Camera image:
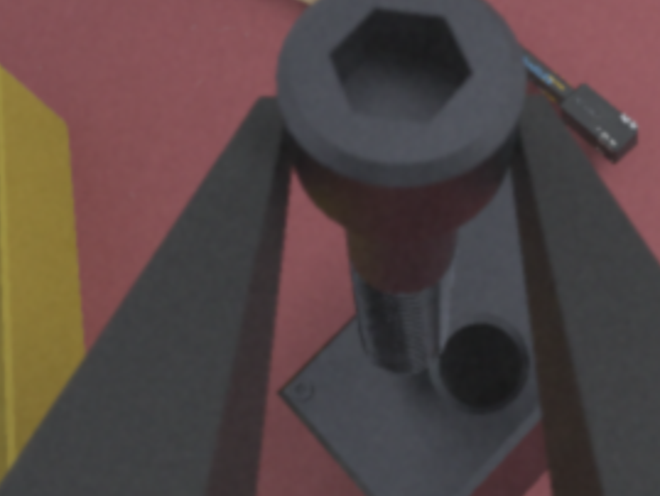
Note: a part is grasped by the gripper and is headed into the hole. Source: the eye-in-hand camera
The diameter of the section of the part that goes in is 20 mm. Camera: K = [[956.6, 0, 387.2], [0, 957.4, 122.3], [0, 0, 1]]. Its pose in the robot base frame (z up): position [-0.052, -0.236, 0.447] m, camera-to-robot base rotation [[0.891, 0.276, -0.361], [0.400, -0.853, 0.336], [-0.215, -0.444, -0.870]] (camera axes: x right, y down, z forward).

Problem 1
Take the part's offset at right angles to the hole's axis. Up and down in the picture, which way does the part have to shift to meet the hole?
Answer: Down

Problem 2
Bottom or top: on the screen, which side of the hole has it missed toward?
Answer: top

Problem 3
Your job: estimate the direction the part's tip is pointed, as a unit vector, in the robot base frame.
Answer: [-0.17, -0.10, -0.98]

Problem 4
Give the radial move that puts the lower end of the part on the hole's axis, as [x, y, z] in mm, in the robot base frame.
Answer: [14.9, 3.4, 0.0]

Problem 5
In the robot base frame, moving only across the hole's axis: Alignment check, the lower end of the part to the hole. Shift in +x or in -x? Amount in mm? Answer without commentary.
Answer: 14.9 mm +x

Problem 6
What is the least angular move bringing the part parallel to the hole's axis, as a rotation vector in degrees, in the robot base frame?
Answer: [6, -10, 0]

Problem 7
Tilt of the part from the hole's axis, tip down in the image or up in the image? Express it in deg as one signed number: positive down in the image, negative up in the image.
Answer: 1

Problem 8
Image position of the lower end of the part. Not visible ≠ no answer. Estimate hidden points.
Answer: (402, 333)

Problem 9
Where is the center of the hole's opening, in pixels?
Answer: (478, 362)

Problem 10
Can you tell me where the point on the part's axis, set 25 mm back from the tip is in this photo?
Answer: (402, 299)

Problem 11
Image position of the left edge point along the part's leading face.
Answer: (362, 333)

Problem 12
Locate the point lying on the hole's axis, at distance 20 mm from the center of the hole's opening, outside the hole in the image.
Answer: (466, 342)

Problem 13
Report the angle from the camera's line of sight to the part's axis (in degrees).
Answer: 16

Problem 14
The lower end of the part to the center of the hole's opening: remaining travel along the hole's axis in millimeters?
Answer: Hard to tell when looking along the axis: probably 12 to 37 mm. A side view would settle it.

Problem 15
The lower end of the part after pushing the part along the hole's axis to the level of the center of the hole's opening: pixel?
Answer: (417, 353)

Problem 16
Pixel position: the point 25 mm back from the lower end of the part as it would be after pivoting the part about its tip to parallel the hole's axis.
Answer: (377, 303)

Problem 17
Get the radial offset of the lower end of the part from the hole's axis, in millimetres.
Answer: 15.3
